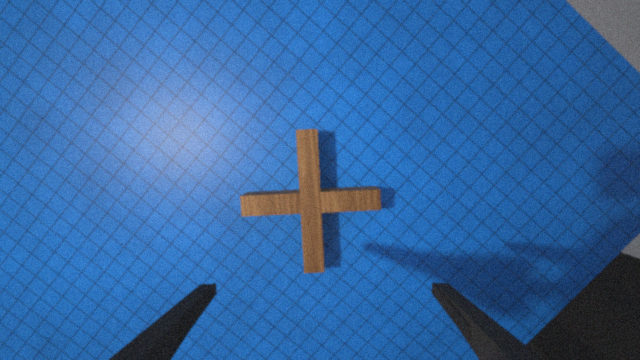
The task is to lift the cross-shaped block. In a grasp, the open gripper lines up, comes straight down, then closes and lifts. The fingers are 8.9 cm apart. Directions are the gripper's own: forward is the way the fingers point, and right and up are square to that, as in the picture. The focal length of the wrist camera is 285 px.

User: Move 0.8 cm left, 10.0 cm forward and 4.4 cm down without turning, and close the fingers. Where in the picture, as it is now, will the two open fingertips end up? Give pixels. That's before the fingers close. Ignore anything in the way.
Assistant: [255, 279] and [369, 279]

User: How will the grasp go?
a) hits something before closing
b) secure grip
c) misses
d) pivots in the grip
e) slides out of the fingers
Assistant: c
